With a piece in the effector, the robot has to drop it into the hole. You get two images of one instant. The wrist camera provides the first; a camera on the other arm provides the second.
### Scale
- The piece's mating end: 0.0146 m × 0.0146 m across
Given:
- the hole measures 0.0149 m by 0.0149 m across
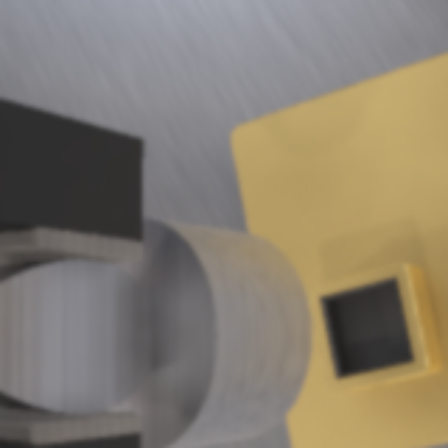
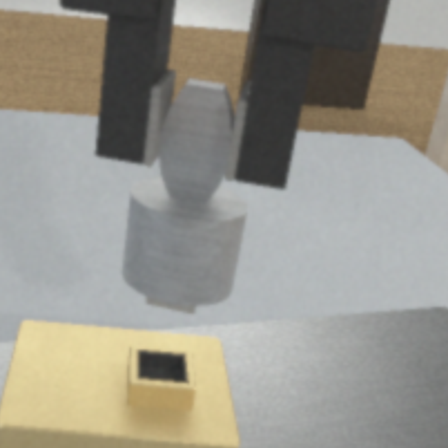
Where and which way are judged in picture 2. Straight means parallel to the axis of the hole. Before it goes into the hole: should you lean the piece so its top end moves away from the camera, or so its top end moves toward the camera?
away
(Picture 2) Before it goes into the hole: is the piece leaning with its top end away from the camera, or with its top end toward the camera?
toward
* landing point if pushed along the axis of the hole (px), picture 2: (162, 379)
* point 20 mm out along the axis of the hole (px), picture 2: (169, 313)
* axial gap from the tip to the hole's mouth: 30.0 mm
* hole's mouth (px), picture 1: (366, 328)
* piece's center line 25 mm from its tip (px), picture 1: (170, 336)
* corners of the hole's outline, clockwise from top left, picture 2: (139, 350), (183, 354), (186, 381), (139, 377)
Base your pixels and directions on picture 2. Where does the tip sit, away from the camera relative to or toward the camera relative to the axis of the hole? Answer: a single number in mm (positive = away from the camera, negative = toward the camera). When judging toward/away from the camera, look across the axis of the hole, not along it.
-7.1
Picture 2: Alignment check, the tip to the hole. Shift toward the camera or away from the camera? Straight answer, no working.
away
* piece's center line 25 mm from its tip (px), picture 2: (185, 222)
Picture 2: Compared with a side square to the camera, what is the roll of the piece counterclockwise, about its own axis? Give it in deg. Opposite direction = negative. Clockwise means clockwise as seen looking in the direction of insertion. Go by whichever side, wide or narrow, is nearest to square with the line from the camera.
-6
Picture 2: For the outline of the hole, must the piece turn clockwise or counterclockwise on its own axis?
counterclockwise
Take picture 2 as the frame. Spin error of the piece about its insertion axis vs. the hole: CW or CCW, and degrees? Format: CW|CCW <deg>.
CW 13
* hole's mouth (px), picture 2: (162, 365)
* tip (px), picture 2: (174, 297)
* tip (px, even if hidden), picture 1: (258, 335)
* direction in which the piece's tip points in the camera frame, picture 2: [-0.10, 0.89, 0.45]
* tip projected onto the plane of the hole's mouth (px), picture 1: (332, 336)
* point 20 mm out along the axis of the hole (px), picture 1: (322, 327)
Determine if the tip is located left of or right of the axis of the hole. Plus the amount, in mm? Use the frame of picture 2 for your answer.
right, 0.7 mm
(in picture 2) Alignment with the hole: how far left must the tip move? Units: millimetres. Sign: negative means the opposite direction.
0.7
